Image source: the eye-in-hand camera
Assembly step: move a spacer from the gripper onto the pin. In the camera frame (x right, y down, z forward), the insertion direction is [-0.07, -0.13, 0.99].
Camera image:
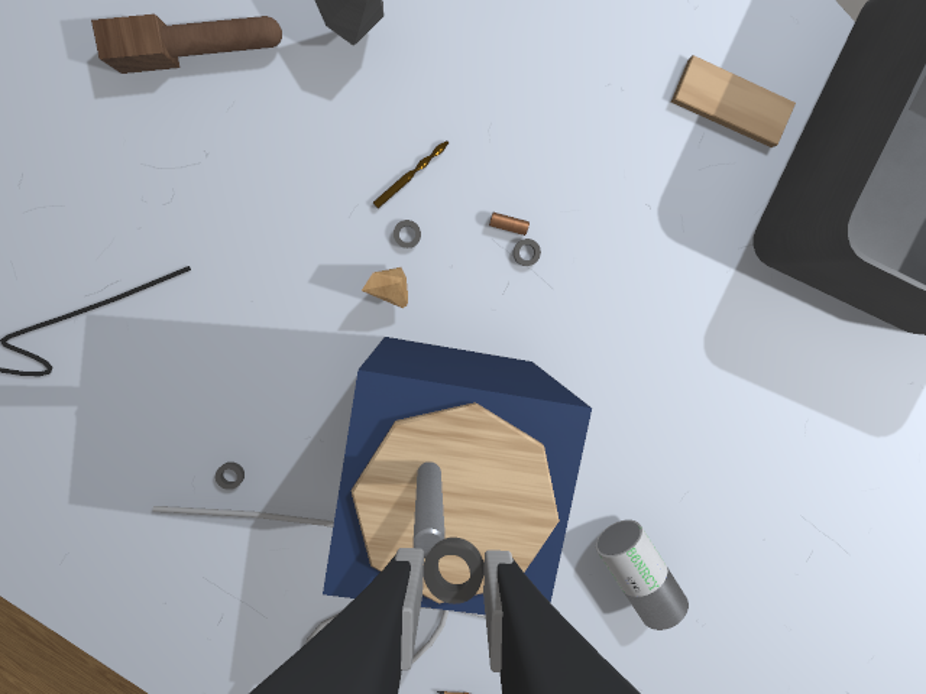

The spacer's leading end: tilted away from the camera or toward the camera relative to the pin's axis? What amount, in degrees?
away, 10°

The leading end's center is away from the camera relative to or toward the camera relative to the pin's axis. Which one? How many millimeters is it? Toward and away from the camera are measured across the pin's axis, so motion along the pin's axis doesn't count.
away, 5.5 mm

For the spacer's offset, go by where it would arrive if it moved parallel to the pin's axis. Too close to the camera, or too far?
Too far.

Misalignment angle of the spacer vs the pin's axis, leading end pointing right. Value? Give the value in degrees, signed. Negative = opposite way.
14

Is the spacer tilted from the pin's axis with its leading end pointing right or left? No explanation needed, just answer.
right

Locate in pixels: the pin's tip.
[429, 545]

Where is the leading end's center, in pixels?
[455, 566]

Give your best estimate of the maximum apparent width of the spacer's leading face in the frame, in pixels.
61 px

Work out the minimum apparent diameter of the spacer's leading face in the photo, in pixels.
56 px

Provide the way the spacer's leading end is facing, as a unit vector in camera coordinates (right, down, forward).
[0.19, 0.03, 0.98]

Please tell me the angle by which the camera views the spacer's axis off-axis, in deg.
24°

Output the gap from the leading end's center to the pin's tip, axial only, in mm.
2.5 mm

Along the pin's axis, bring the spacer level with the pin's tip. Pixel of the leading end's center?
[455, 561]
